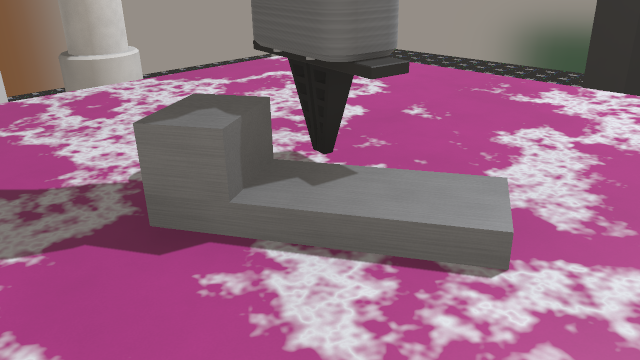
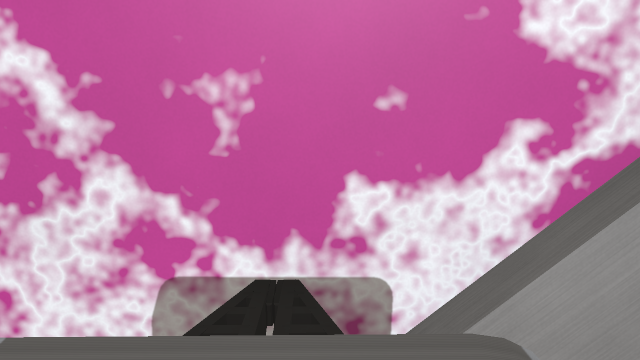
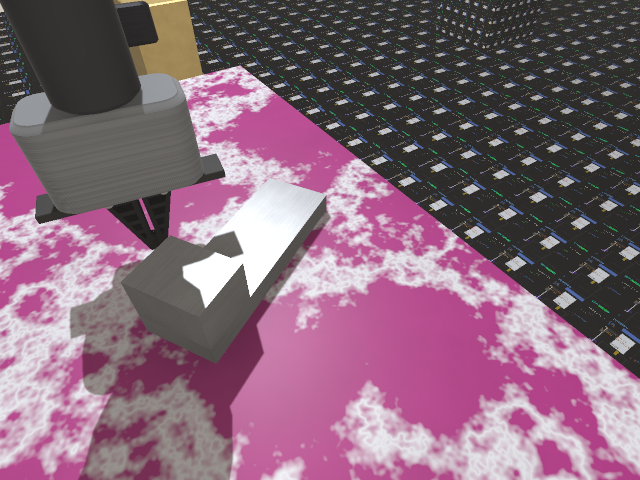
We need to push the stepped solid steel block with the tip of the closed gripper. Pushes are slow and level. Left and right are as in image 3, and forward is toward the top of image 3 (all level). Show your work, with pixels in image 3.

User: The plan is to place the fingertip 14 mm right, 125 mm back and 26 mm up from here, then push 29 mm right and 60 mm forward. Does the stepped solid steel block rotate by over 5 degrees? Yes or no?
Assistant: Center of mass: [230, 265]
Path: [103, 384] to [186, 291]
The line of the push goes through the center of mass.
That leaves almost no lever to turn it.
Answer: No
